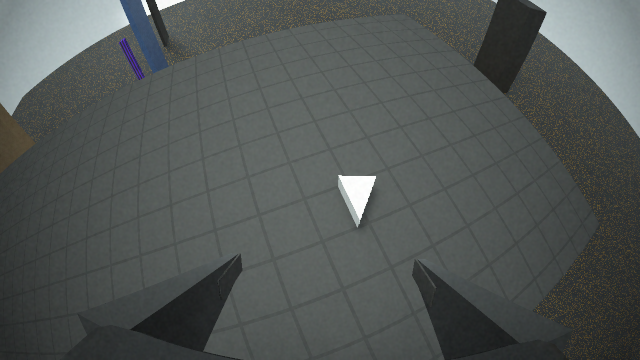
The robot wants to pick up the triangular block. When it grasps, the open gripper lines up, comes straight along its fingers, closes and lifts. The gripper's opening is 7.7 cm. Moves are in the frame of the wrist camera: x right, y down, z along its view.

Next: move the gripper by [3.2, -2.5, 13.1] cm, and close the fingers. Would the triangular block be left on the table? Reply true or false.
false
